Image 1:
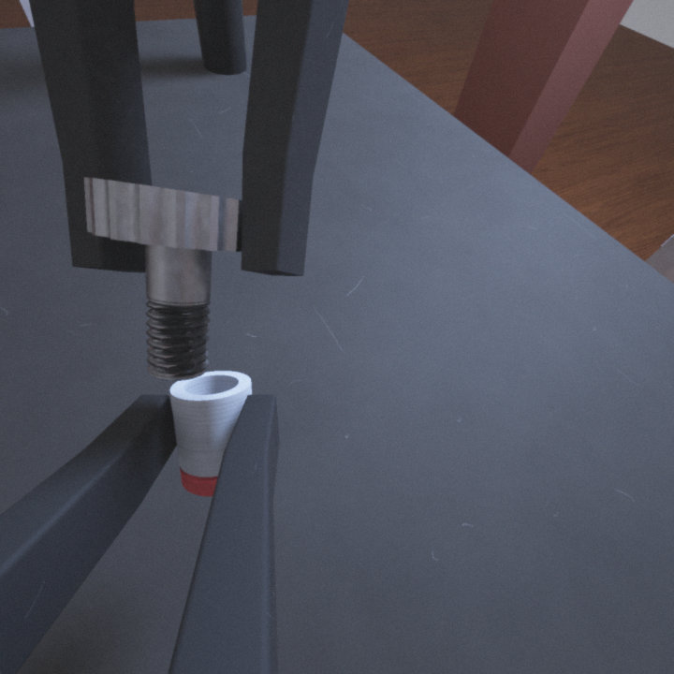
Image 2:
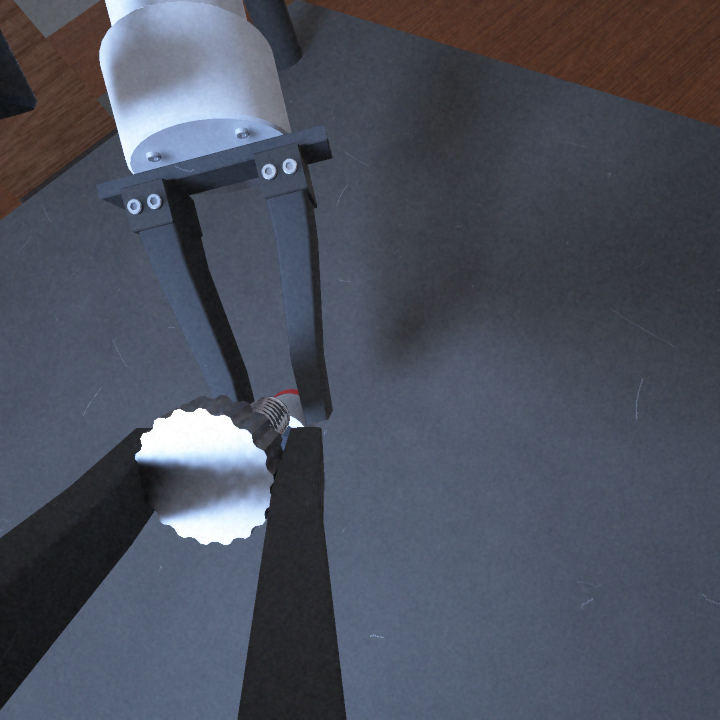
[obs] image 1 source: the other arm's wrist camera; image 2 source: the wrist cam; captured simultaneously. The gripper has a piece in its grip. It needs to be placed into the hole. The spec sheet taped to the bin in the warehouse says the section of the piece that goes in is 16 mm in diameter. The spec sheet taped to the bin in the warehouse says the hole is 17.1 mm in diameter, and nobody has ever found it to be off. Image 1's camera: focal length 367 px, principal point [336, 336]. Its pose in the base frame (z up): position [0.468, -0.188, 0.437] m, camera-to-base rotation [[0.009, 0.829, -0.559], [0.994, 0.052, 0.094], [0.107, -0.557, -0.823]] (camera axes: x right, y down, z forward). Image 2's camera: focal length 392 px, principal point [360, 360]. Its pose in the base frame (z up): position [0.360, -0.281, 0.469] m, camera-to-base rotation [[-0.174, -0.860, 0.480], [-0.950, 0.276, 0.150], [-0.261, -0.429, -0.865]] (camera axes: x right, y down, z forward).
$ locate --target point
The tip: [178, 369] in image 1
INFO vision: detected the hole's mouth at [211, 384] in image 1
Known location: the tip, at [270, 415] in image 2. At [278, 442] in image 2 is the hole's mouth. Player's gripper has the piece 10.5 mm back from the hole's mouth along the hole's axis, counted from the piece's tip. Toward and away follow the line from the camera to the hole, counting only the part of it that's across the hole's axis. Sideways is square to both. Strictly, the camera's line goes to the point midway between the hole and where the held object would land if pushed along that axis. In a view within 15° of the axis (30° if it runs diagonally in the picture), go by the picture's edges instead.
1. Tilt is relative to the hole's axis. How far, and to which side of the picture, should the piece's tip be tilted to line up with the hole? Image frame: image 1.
6° to the right

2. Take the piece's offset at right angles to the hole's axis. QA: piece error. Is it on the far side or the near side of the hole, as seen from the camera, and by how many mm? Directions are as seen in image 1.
Near side, 13 mm

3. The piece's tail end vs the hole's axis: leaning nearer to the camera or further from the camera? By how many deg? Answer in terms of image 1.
5° nearer

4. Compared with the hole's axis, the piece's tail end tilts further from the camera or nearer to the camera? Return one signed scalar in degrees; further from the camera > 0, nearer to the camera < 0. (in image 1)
-5

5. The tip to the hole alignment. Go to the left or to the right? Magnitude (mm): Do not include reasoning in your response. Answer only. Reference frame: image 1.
9 mm right

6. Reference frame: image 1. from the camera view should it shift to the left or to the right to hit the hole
to the right
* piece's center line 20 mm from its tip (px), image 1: [179, 299]
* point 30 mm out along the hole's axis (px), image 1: [203, 292]
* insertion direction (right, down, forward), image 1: [0.00, 0.97, 0.26]
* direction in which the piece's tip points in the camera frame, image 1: [-0.14, 0.95, 0.29]
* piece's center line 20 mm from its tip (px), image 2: [247, 437]
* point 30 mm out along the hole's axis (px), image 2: [259, 481]
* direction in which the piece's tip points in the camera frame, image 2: [0.15, -0.21, 0.97]
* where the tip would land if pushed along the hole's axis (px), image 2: [276, 406]
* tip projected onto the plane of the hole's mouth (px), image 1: [182, 404]

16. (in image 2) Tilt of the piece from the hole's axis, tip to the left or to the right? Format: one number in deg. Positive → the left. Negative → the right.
-7

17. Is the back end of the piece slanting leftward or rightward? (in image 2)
It slants leftward.
